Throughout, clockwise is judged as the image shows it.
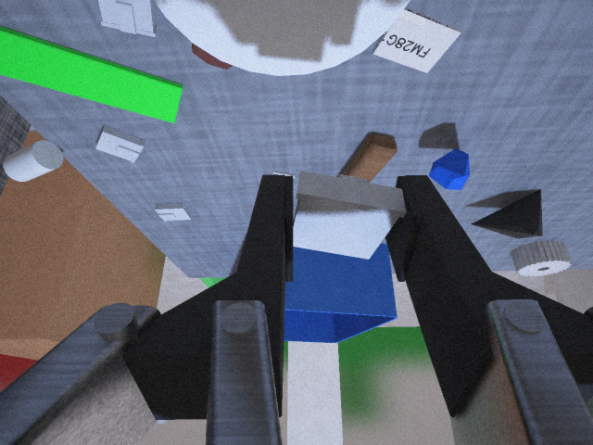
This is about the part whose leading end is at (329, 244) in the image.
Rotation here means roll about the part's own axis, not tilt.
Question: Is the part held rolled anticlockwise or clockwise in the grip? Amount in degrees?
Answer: 8 degrees clockwise
